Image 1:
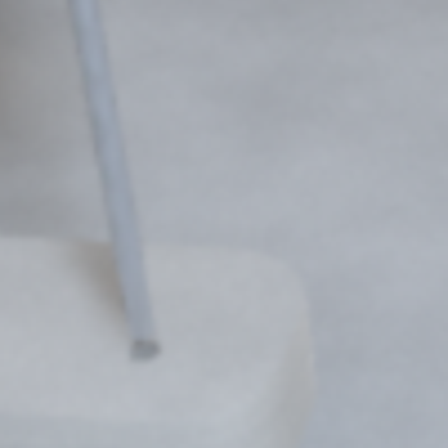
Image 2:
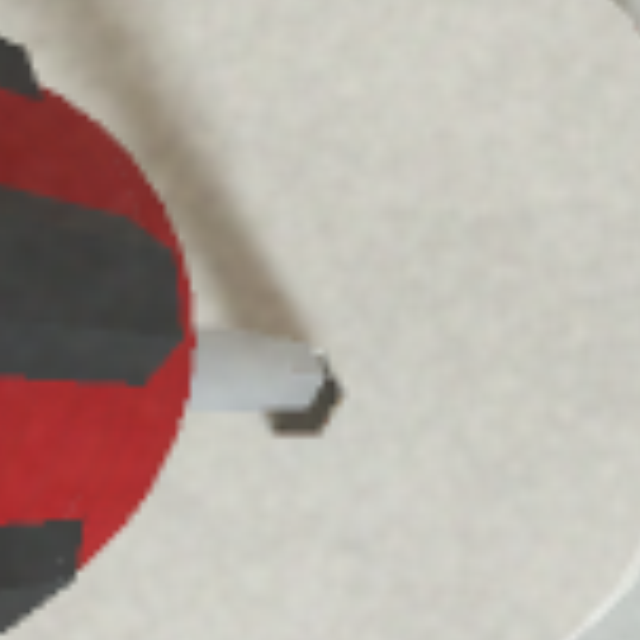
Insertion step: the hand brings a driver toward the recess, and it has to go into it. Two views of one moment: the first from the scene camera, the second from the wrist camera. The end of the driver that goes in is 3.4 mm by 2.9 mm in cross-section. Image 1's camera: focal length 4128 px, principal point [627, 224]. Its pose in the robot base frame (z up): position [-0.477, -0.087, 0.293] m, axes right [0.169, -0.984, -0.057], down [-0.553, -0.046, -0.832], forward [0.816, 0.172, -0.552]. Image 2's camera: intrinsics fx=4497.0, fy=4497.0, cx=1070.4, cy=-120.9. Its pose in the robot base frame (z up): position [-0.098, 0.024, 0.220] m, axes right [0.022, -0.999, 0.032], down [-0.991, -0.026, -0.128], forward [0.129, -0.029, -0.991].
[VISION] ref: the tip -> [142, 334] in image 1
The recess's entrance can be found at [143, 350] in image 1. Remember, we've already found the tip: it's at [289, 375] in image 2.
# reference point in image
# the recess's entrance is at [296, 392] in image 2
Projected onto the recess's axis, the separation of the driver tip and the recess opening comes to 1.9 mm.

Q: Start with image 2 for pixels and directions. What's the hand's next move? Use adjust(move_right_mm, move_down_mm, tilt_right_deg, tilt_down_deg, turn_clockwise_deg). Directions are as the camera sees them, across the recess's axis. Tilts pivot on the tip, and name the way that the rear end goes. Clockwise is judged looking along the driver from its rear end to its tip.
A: adjust(0.1, 0.7, 1, 0, 1)
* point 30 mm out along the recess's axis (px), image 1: [111, 136]
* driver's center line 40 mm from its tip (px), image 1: [91, 45]
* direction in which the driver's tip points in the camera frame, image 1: [0.08, 0.83, 0.55]
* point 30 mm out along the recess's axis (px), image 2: [189, 380]
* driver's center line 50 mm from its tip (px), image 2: [50, 354]
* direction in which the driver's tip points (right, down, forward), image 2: [-0.01, 0.12, 0.99]
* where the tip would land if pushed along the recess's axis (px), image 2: [295, 376]
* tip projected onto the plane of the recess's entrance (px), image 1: [144, 347]
